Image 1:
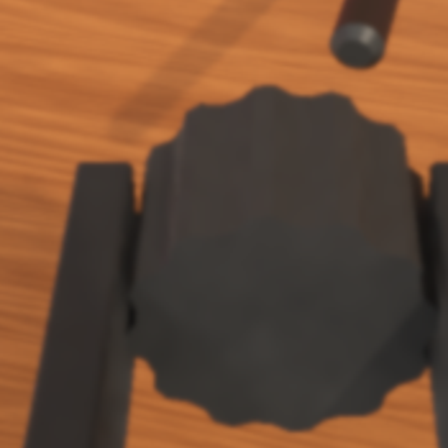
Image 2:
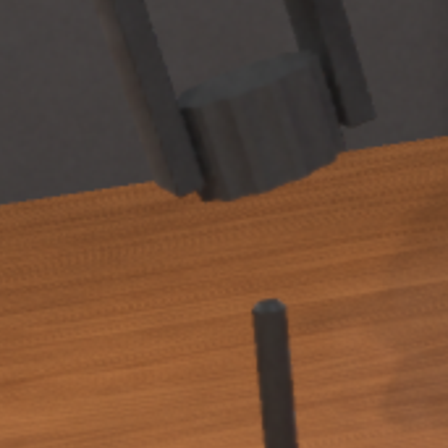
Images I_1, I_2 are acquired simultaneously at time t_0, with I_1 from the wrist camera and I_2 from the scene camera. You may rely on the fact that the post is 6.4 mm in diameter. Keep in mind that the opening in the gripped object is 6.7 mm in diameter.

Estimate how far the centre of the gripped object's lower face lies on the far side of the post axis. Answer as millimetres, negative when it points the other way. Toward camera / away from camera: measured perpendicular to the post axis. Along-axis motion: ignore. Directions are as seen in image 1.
1.8

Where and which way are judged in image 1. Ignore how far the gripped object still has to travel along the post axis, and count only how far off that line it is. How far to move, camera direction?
1.8 mm toward the camera.

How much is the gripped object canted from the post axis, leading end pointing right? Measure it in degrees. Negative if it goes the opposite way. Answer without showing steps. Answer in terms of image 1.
-13

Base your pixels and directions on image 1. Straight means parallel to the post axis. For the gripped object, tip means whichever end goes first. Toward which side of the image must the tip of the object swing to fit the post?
Right

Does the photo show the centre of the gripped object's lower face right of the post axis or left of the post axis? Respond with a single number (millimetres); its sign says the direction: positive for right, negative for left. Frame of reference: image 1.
-2.7

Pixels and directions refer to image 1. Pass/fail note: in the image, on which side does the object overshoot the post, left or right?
Left
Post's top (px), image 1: (355, 53)
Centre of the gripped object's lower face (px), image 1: (282, 195)
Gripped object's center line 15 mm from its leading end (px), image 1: (282, 310)
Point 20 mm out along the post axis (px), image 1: (319, 169)
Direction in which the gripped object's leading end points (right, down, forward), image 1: [0.00, -0.58, 0.82]
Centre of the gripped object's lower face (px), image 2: (271, 171)
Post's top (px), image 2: (268, 301)
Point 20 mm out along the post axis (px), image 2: (259, 193)
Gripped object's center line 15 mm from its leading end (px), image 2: (246, 92)
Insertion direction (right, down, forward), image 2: [0.13, 0.93, 0.34]
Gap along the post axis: 23.2 mm
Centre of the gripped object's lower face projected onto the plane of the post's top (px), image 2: (282, 297)
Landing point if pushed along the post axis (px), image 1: (328, 58)
